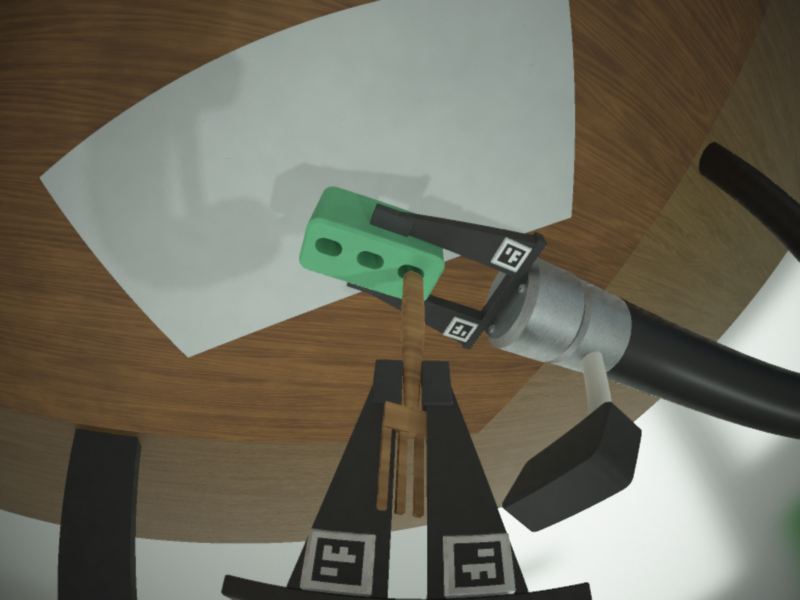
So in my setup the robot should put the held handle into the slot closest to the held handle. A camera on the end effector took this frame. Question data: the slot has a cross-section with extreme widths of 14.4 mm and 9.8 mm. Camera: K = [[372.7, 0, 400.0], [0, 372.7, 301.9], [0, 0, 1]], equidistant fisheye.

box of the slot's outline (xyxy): [397, 264, 424, 282]
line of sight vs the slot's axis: 37°
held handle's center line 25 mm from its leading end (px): (413,302)
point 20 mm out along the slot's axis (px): (410,298)
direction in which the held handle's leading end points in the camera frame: [0.03, -0.57, 0.82]
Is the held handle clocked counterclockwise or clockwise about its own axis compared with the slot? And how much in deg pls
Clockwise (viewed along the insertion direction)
0°
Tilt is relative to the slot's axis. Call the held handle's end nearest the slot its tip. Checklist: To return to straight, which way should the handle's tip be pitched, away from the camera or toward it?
The tip should be pitched 7° toward the camera.
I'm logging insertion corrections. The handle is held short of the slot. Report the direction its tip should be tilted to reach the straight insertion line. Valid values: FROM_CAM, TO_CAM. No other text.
TO_CAM
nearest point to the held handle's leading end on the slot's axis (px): (410,276)
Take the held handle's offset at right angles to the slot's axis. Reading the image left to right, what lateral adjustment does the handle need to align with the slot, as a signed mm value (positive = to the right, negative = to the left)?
-1 mm
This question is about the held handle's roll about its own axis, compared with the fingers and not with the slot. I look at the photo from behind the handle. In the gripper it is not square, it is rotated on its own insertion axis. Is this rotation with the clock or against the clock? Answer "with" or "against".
with
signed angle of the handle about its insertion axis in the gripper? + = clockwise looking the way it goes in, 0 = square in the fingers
+21°
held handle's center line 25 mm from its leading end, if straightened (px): (413,307)
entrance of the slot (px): (410,273)
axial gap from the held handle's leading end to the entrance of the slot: 2 mm
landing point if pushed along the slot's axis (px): (413,271)
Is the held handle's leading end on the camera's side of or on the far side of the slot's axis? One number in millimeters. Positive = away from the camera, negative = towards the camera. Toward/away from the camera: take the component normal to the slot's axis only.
-1
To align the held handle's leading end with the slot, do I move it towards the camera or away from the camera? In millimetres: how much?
1 mm away
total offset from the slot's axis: 2 mm
